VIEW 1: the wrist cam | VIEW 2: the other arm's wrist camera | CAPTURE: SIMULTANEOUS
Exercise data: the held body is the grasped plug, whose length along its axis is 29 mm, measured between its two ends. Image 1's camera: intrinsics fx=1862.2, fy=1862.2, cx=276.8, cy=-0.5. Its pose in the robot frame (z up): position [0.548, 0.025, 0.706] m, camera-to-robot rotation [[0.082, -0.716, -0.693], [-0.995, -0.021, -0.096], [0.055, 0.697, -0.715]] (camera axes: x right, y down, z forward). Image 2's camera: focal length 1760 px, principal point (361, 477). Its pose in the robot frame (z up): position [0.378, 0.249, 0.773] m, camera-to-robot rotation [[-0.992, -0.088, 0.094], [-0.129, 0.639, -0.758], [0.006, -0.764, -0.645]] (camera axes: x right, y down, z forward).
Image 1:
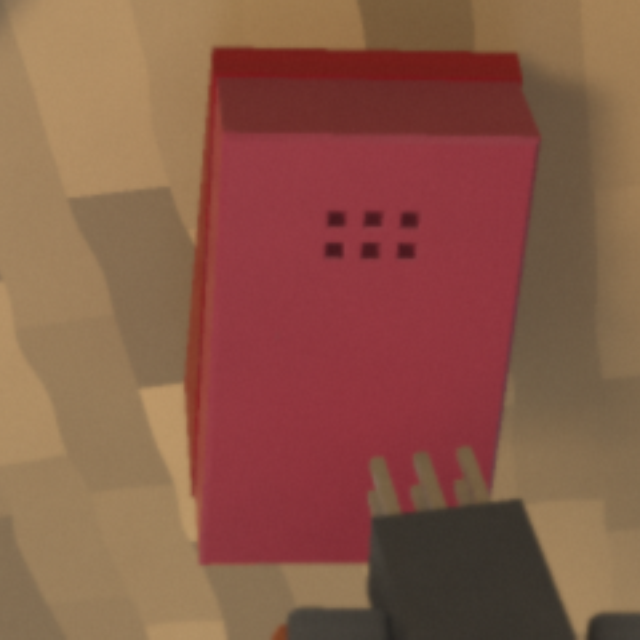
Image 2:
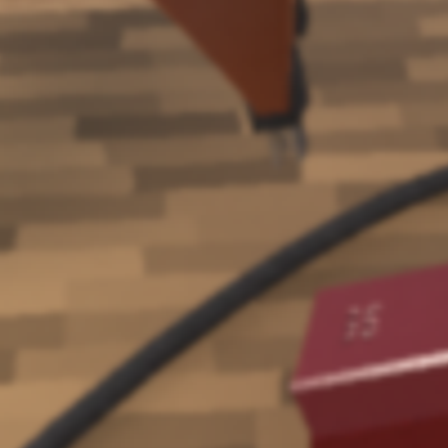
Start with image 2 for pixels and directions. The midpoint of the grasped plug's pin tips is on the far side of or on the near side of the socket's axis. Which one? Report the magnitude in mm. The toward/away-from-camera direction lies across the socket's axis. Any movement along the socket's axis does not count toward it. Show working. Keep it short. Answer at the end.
Image 2: leading end at (292, 158), socket at (359, 325)
Image 1: leading end at (418, 473), socket at (372, 236)
Let g be the gap along the axis, d the offset away from image 2's camera, and s the offset to the right in image 2
s ≈ -0.4 mm
In image 2 it looks 29.2 mm out along the axis: 0.86 g + 0.51 d = 29.2
In image 1 it looks -0.6 mm across the axis (right is positive): 1.0 d + 0.06 s = -0.6
Solving: g = 34.3 mm, d = -0.6 mm
=> near side, 0.6 mm
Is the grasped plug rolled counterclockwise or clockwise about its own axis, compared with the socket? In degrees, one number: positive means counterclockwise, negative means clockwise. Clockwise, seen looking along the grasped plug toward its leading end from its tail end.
+3
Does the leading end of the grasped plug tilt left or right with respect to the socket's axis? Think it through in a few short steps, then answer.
Leading end at (292, 158)
10 mm back along its center line: (278, 101)
If it were straight, that would be at (271, 105)
The difference has a component of 7.8 px right
At about 6.25 px/mm, that's 7.8 / 6.25 = 1.2 mm
Its tail end leans asin(1.2 / 10) = 7° that way, so its leading end points left
=> left
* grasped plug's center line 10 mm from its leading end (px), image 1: (452, 571)
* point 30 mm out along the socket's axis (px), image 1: (419, 439)
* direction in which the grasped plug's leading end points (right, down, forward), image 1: [-0.18, -0.51, 0.84]
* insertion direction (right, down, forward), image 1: [-0.08, -0.43, 0.90]
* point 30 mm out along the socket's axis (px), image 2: (303, 179)
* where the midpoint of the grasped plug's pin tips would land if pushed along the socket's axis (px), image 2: (358, 327)
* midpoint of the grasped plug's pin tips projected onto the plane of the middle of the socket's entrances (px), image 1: (365, 234)
